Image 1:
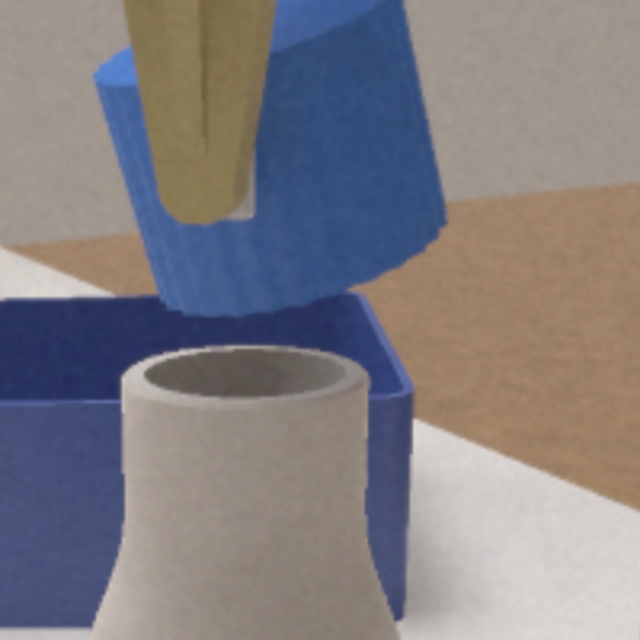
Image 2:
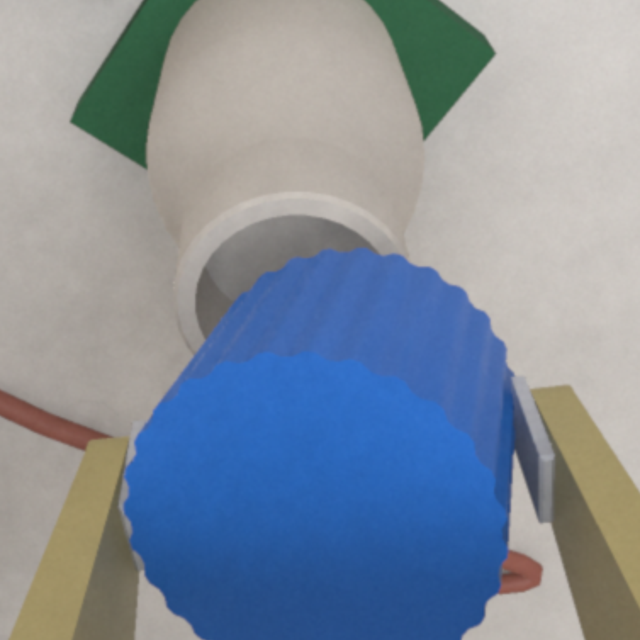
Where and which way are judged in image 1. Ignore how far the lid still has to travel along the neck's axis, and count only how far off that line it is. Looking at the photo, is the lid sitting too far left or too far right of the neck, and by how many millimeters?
Too far right, 7.4 mm
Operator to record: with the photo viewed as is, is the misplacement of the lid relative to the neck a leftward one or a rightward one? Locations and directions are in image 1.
Rightward
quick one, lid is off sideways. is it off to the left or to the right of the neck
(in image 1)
to the right
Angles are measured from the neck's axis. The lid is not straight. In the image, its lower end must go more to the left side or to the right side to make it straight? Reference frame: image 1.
left
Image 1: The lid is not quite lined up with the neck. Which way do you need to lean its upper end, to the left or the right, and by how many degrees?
To the right, 15°
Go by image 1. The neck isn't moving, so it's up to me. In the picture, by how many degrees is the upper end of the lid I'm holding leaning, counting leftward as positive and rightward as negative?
15°
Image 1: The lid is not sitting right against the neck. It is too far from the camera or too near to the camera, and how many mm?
Too far from the camera, by 4.9 mm.
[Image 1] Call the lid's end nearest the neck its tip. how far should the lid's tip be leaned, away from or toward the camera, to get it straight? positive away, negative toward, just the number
-9°
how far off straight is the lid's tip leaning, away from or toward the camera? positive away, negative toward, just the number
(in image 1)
+9°
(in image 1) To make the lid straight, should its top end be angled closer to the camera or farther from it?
It should be angled farther from the camera.
